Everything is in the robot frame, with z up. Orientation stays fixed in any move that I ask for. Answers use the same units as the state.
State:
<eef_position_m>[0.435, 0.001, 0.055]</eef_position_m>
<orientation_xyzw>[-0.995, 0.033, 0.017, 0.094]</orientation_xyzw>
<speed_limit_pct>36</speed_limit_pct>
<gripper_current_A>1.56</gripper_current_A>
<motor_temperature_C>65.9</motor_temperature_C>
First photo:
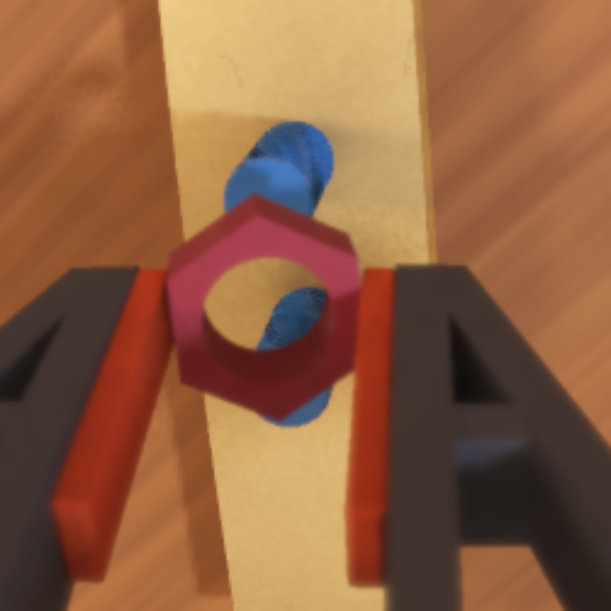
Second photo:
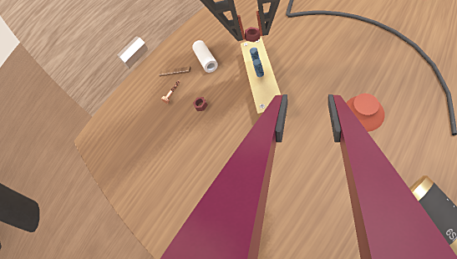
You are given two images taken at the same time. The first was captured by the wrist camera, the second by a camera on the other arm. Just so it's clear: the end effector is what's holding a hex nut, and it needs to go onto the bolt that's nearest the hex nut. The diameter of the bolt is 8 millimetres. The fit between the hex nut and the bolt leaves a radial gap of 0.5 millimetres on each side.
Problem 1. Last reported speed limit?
36%
